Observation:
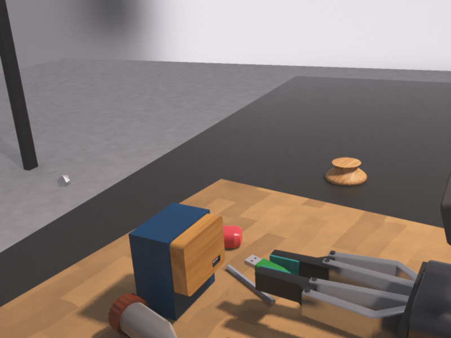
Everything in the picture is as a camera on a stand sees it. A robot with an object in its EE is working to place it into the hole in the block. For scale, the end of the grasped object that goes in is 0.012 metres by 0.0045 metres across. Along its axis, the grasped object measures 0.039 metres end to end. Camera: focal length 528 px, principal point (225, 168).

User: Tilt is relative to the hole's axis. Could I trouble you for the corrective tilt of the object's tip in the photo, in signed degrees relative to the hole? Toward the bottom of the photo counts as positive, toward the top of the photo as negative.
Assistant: +11.2°

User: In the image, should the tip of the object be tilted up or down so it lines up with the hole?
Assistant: down

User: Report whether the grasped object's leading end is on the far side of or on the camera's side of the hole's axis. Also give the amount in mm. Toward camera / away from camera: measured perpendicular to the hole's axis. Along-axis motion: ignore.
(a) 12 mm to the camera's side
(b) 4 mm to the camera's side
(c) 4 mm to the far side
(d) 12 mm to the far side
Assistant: b

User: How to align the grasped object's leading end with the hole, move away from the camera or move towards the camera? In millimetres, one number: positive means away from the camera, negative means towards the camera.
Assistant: 4

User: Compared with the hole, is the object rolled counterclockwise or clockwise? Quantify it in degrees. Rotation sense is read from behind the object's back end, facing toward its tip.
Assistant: Hard to tell from this view: somewhere between 15.0° clockwise and 19.0° counterclockwise. I'd look again from closer, or from another side.
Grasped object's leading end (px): (248, 259)
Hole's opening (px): (216, 261)
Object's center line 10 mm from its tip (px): (257, 263)
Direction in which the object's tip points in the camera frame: [-0.78, -0.30, 0.54]
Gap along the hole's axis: 32 mm
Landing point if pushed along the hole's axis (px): (216, 251)
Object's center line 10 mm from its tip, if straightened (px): (258, 261)
